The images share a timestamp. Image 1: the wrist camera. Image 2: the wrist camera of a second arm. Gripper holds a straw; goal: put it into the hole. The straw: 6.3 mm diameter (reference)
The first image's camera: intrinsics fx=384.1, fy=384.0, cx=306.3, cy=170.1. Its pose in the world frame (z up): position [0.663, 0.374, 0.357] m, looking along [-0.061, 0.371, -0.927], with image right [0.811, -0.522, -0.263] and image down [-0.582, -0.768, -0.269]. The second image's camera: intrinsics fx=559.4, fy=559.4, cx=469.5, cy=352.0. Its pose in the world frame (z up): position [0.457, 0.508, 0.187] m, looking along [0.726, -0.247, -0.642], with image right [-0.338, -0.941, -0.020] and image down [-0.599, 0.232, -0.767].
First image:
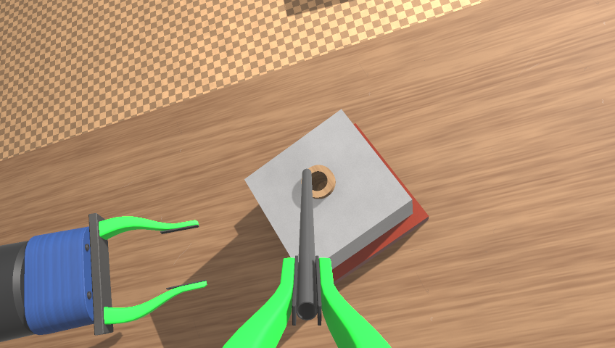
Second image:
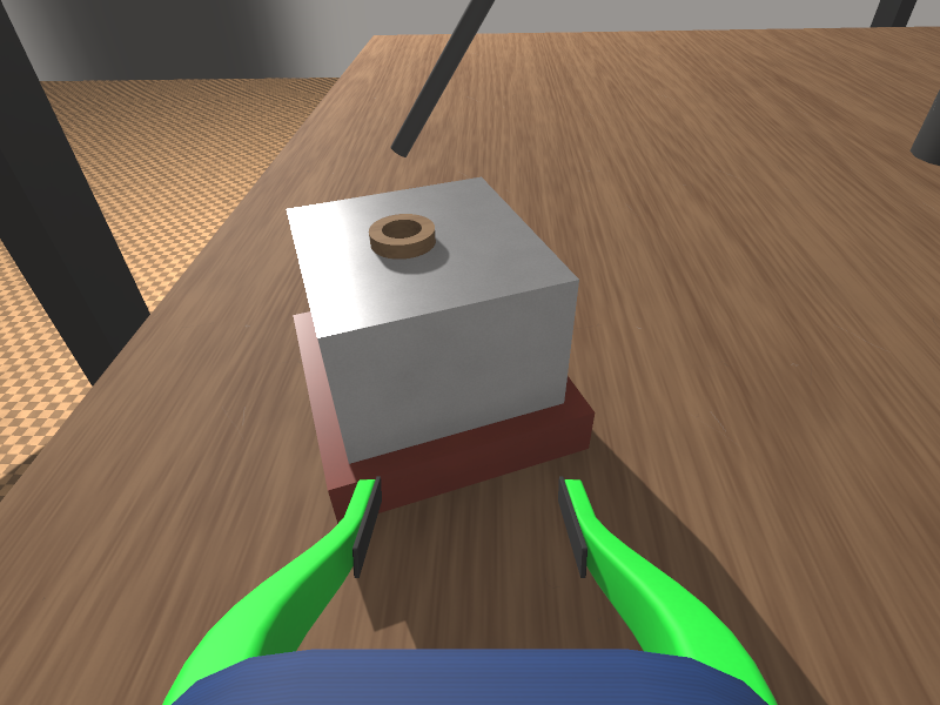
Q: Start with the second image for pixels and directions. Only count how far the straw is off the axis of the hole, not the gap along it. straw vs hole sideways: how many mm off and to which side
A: 2 mm, right
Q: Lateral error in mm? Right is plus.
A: 2 mm
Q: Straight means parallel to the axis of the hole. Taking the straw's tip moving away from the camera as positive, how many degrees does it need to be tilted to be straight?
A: 2°
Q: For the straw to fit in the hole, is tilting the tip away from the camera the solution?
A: Yes
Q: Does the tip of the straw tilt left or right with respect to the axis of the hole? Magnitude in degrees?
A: 35 degrees left
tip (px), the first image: (306, 173)
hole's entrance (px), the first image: (317, 181)
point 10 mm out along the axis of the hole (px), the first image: (314, 177)
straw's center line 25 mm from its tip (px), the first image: (306, 184)
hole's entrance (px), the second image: (401, 228)
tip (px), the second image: (398, 151)
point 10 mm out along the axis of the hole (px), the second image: (399, 203)
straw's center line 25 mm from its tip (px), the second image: (435, 84)
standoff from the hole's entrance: 29 mm
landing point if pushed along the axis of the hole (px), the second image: (406, 229)
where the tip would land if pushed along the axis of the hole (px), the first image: (317, 183)
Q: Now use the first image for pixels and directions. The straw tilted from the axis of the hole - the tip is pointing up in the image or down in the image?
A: up
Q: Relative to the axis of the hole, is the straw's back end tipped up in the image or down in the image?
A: down
